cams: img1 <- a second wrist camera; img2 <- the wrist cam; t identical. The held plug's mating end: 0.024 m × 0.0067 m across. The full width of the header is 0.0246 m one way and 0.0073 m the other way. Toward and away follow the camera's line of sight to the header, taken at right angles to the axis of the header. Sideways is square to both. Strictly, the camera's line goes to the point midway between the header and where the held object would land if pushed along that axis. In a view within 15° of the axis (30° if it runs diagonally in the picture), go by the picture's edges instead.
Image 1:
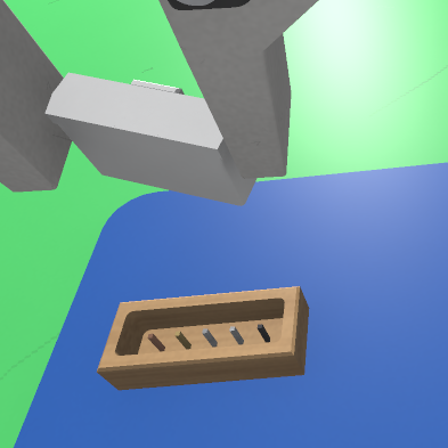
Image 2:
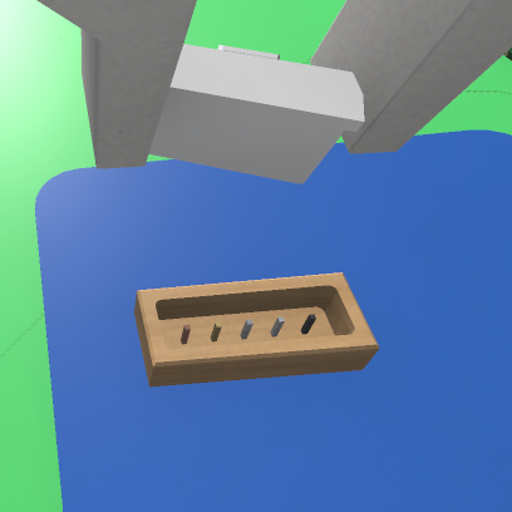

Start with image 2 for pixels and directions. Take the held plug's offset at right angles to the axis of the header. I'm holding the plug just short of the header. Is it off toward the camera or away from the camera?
It's off away from the camera.

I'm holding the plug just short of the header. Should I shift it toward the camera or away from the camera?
I should shift it toward the camera.

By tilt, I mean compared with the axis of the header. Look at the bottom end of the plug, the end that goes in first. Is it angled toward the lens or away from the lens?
away

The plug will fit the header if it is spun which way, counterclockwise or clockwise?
counterclockwise

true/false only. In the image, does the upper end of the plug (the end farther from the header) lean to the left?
false

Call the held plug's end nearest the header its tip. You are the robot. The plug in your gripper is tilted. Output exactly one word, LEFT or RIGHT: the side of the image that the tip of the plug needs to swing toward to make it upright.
RIGHT

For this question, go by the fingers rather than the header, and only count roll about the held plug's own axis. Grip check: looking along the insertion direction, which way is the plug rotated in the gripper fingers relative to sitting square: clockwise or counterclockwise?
Clockwise

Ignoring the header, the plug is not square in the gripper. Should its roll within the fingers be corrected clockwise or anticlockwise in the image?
Anticlockwise

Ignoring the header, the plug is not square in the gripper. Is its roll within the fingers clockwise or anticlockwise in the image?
Clockwise

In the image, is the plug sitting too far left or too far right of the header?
Left

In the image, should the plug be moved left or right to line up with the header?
Right
